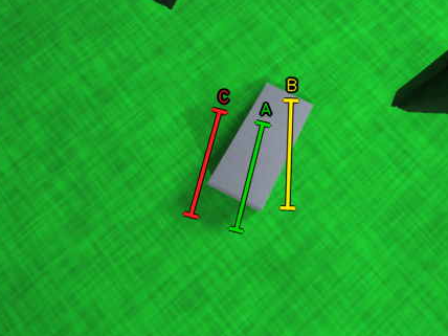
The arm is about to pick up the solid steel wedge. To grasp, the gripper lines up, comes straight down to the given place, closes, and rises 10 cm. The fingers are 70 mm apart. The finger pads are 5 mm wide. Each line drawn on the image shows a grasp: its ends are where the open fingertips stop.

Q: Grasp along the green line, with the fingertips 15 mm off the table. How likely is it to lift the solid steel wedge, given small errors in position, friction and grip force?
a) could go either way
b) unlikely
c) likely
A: b
